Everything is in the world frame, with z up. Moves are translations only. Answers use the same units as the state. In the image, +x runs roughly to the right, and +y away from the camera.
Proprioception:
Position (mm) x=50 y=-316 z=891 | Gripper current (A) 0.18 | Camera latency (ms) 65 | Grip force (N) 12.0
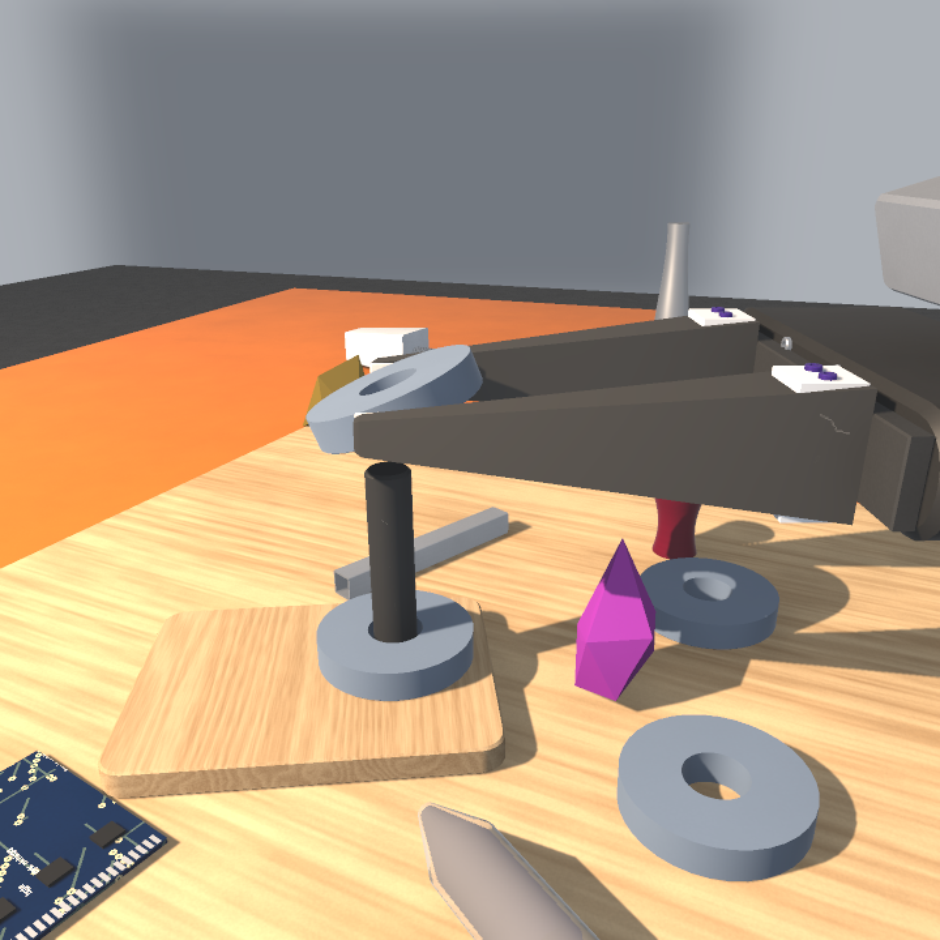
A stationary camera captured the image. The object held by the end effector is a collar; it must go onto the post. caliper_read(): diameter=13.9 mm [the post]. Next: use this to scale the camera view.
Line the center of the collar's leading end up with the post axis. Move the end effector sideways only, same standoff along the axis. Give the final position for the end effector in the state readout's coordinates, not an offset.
x=45 y=-312 z=891
